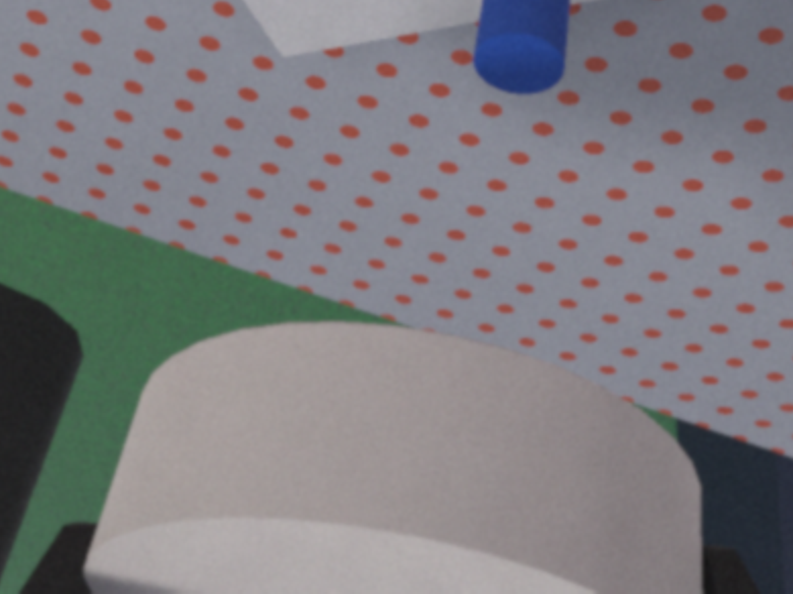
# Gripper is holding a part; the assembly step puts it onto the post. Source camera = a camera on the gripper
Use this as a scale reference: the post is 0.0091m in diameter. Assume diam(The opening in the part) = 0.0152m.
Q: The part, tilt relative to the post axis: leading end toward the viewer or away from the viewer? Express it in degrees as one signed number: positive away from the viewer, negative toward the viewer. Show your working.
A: Leading end at [413, 465]
10 mm back along its center line: [393, 592]
If it were straight, that would be at [393, 592]
The difference has a component of 0.0 px away from the viewer
At about 4.34 px/mm, that's 0.0 / 4.34 = 0.0 mm
Its tail end leans asin(0.0 / 10) = 0° that way
Answer: 0

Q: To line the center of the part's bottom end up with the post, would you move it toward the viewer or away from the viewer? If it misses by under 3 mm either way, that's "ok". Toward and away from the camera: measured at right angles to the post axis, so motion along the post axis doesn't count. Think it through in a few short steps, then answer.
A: Leading end at [413, 465], post at [518, 64]
Gap along the axis ≈ 37.3 mm
Pushed straight on, it lands at [467, 116]
Its miss has a component of 58.8 px away from the viewer
Scale that way ≈ 6.29 px/mm
Offset = 58.8 / 6.29 = 9.3 mm
Answer: Toward

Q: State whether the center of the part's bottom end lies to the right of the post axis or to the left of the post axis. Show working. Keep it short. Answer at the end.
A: Leading end at [413, 465], post at [518, 64]
Gap along the axis ≈ 37.3 mm
Pushed straight on, it lands at [467, 116]
Its miss has a component of 43.9 px to the left
Scale that way ≈ 9.8 px/mm
Offset = 43.9 / 9.8 = 4.5 mm
Answer: Left
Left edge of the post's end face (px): [473, 58]
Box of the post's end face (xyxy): [473, 33, 564, 94]
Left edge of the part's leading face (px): [144, 418]
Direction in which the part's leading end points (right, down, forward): [0.16, -0.70, 0.70]
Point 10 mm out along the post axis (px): [509, 144]
